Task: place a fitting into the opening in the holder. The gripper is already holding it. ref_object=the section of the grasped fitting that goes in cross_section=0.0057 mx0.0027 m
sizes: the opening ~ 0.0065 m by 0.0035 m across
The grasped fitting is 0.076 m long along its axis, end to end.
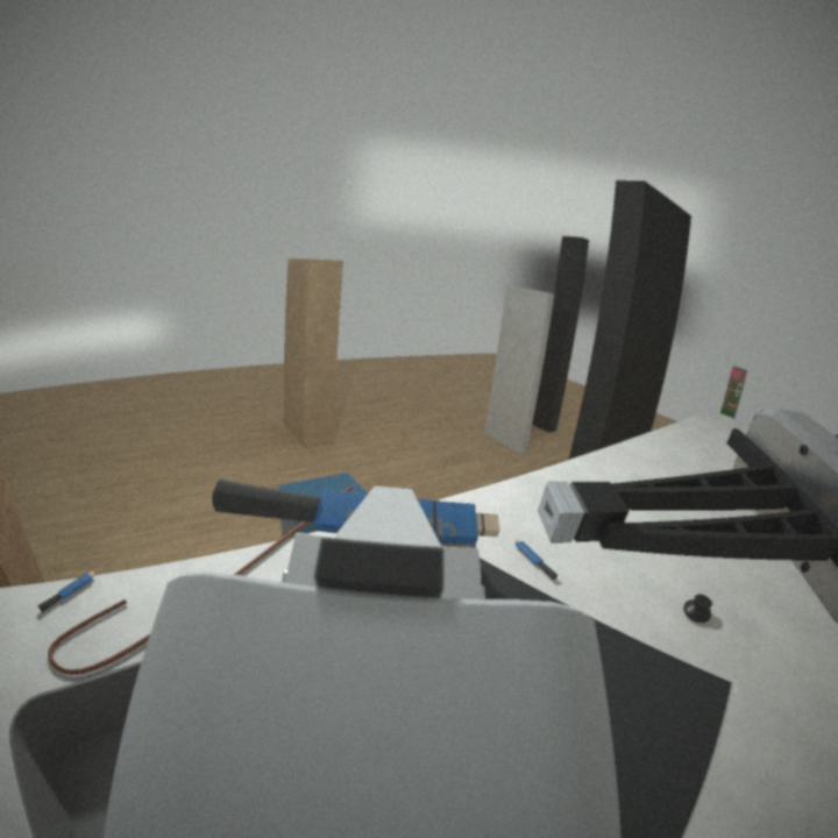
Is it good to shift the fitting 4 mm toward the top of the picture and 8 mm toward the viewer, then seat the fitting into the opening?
Not yet. That move goes the wrong way. Tilt the fitting's tail end 3 degrees toward the bottom of the picture, pivoting on its tip. Twist it 10 degrees anticlockwise, as seen from its tail end. Shift the fitting 4 mm toward the top of the picture and 8 mm away from the viewer. Then slide it straight in.
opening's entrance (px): [548, 511]
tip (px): [498, 525]
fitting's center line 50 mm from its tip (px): [307, 508]
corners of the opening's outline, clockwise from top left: [546, 500], [553, 514], [549, 523], [543, 509]
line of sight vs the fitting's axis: 76 degrees
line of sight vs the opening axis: 67 degrees
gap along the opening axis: 18 mm
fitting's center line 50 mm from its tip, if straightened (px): [306, 517]
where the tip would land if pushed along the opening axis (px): [559, 525]
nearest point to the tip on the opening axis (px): [490, 511]
